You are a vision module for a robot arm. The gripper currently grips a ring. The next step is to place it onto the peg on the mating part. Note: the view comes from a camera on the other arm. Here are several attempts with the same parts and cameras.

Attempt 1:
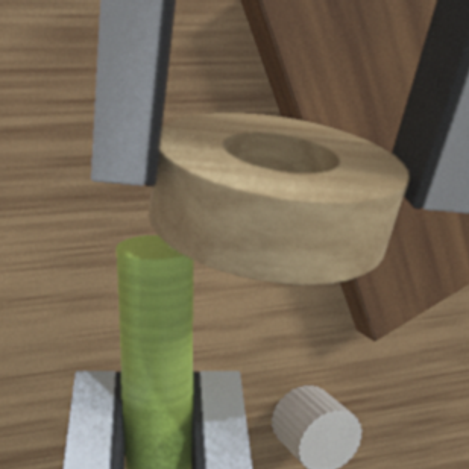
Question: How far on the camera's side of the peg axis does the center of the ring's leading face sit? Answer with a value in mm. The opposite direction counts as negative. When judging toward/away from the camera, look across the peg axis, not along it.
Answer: 0
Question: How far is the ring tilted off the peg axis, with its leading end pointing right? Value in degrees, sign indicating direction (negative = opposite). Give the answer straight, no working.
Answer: -7
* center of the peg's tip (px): [155, 246]

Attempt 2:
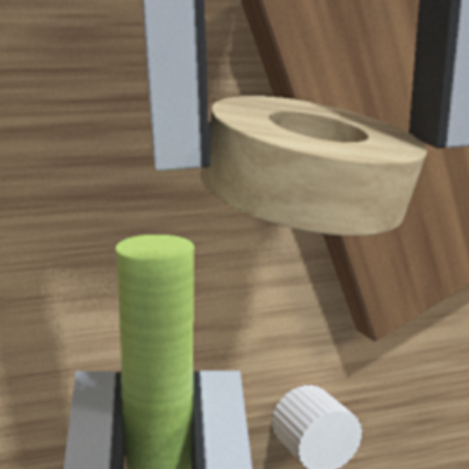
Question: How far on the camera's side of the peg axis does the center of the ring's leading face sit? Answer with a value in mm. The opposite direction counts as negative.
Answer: -19
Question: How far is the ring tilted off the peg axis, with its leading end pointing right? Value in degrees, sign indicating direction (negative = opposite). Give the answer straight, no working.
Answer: -10
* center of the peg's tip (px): [155, 246]

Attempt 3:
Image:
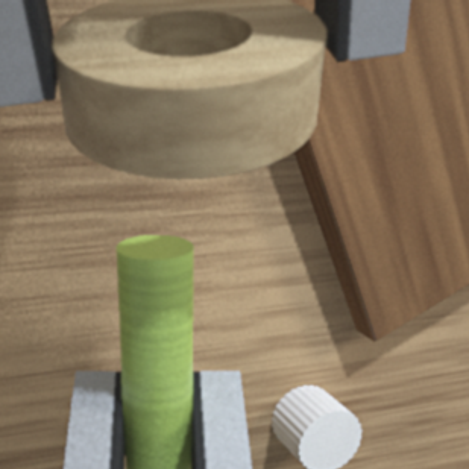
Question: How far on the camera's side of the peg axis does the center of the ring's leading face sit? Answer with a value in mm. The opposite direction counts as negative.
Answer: 0
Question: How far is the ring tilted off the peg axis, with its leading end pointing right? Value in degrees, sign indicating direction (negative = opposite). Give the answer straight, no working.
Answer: 2
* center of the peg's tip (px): [155, 246]

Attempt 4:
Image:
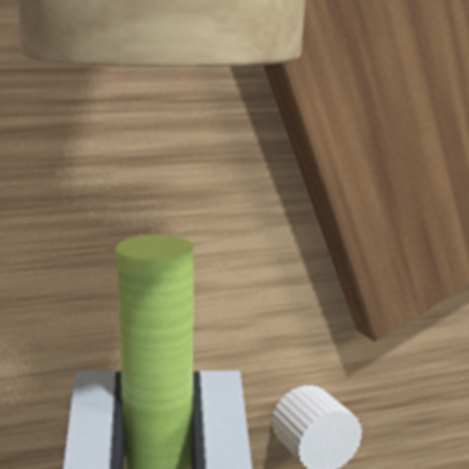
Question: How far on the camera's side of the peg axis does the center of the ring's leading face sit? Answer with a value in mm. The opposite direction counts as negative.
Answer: 6
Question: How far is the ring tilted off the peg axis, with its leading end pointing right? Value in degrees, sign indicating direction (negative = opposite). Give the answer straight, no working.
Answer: -1
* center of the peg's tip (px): [155, 246]

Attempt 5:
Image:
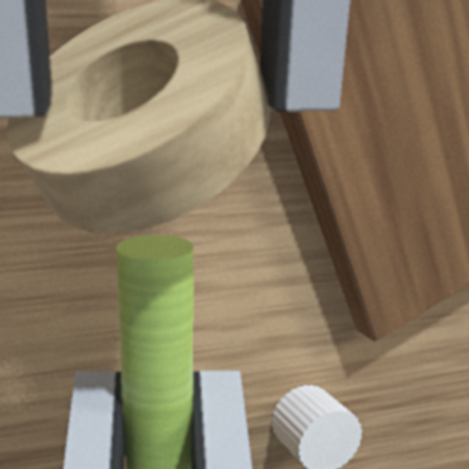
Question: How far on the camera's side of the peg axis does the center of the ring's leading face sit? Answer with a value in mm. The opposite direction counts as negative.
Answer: -3
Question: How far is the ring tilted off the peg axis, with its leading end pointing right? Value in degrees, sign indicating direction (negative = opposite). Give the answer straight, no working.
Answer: 21
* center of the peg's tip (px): [155, 246]

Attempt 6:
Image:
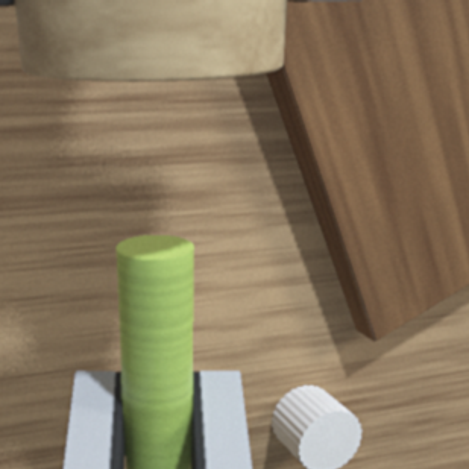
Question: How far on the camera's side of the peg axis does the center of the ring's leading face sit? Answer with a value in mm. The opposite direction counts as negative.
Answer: 0
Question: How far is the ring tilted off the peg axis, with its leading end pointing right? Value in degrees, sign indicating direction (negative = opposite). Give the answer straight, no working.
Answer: 0
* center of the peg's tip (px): [155, 246]

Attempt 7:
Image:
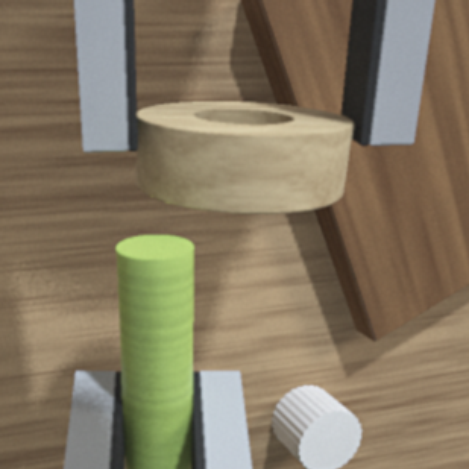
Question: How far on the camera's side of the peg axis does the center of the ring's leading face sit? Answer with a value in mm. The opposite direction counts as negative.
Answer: -18
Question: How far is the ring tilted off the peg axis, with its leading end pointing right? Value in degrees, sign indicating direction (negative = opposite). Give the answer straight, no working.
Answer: -2
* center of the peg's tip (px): [155, 246]

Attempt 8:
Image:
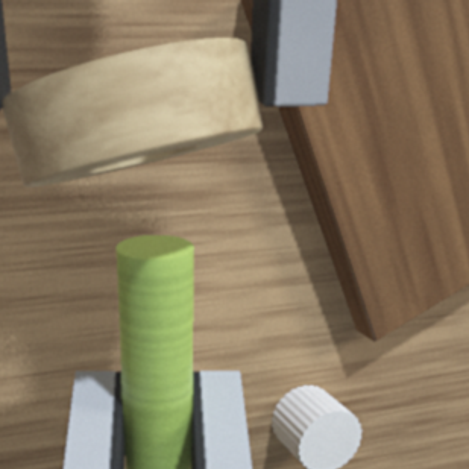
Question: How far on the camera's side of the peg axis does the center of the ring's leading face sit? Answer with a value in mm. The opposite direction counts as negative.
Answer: -1
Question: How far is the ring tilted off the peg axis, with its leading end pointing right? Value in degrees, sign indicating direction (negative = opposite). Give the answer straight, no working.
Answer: 12
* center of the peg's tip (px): [155, 246]
